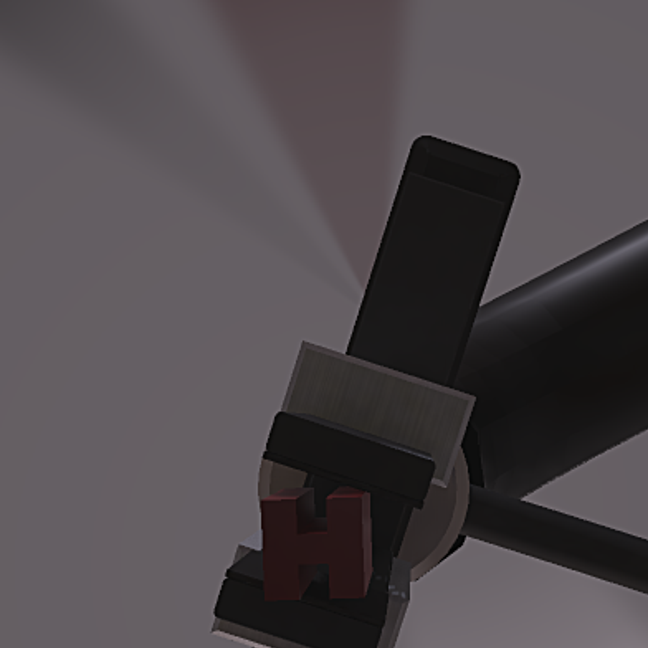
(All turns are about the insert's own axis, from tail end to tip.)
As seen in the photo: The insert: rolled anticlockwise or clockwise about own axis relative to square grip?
Anticlockwise

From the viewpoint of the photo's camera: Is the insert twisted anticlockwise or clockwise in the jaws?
Anticlockwise

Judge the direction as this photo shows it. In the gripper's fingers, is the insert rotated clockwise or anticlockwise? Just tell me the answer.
Anticlockwise

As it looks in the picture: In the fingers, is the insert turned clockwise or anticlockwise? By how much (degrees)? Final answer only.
19.8° anticlockwise
